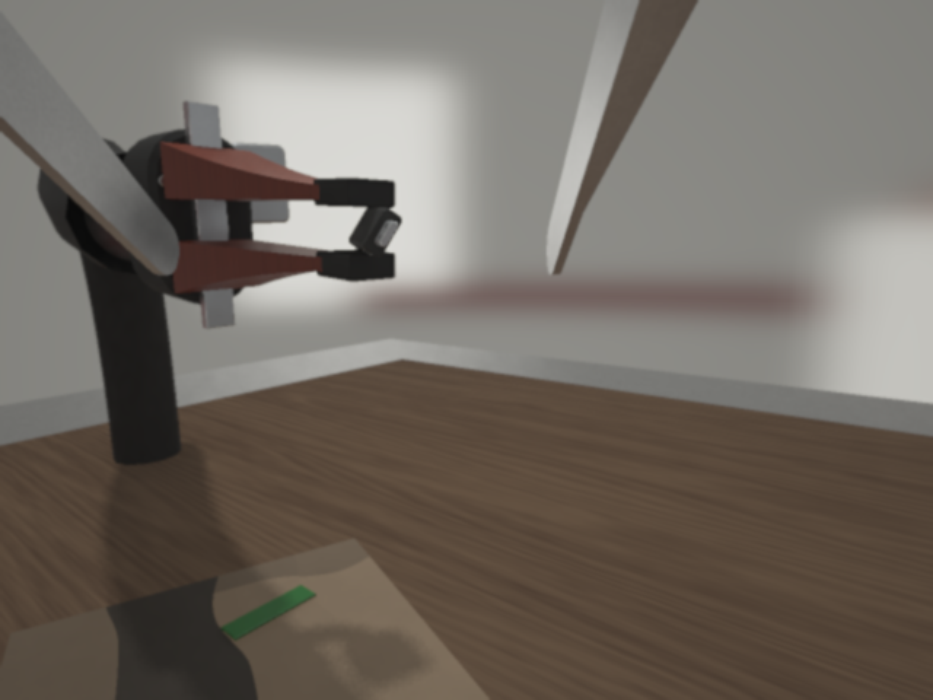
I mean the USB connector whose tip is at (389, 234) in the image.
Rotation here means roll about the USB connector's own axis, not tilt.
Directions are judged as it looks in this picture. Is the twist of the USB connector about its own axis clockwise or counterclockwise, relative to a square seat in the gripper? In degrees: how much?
32° clockwise
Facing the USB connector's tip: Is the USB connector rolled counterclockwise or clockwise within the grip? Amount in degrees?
32° clockwise
